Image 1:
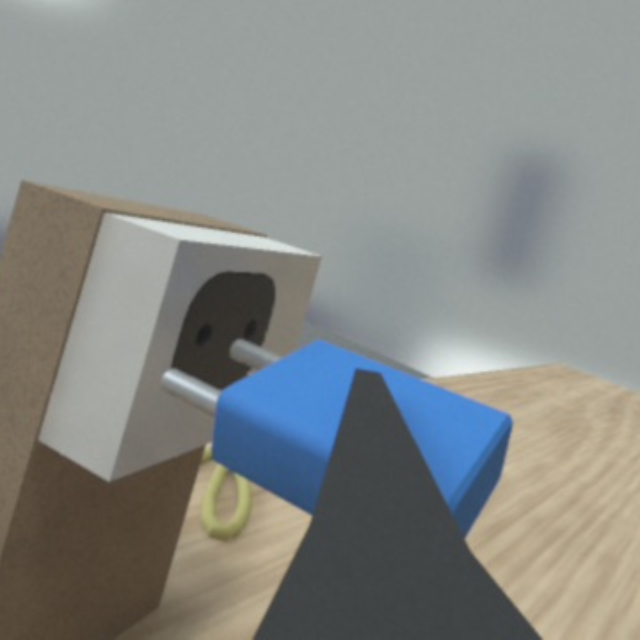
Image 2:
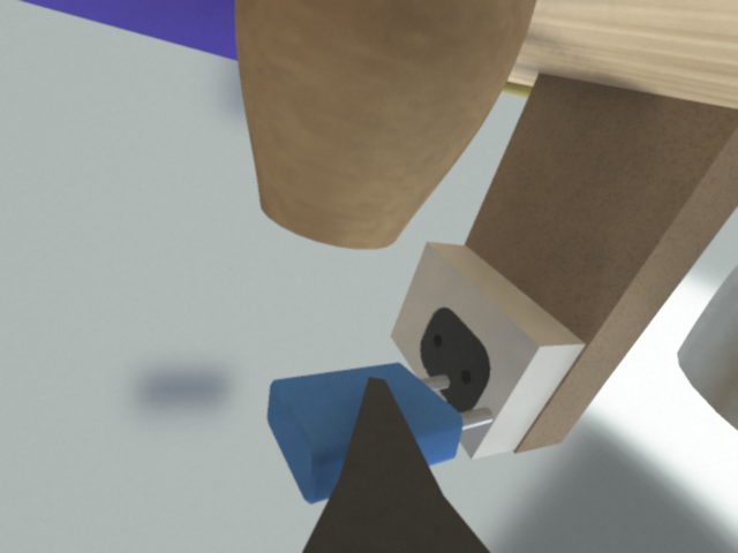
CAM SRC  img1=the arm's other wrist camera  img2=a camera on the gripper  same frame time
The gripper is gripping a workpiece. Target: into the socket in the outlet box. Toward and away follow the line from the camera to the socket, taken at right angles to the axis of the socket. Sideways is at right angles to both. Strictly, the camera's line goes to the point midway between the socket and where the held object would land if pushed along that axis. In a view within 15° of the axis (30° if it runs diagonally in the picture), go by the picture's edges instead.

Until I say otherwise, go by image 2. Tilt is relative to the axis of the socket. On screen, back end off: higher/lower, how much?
Lower, 3.5°
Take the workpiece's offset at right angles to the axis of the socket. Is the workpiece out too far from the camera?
No
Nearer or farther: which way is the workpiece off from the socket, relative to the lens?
Nearer
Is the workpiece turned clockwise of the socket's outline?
No.
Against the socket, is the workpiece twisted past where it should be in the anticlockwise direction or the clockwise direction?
anticlockwise
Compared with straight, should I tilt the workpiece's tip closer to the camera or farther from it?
Closer to the camera.
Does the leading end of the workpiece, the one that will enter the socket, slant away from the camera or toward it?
away
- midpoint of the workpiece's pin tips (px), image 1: (203, 362)
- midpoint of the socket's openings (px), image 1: (228, 332)
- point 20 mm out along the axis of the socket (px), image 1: (301, 362)
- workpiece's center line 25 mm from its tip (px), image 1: (306, 410)
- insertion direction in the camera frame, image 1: [-0.88, -0.25, 0.40]
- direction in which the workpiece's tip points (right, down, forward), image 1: [-0.86, -0.23, 0.46]
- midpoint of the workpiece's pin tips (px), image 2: (465, 396)
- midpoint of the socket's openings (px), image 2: (450, 358)
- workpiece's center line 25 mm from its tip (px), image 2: (400, 411)
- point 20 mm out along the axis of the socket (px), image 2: (404, 361)
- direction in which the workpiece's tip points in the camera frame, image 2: [0.86, 0.00, 0.51]
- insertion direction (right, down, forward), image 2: [0.88, 0.04, 0.47]
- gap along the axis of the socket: 8.3 mm
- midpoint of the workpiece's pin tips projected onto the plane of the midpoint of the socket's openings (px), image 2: (485, 394)
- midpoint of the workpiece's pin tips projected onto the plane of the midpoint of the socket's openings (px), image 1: (172, 348)
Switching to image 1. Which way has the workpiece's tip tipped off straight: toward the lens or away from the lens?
Away from the lens, by 4.1°.
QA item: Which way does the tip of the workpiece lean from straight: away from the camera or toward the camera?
The tip leans 4.1° away from the camera.
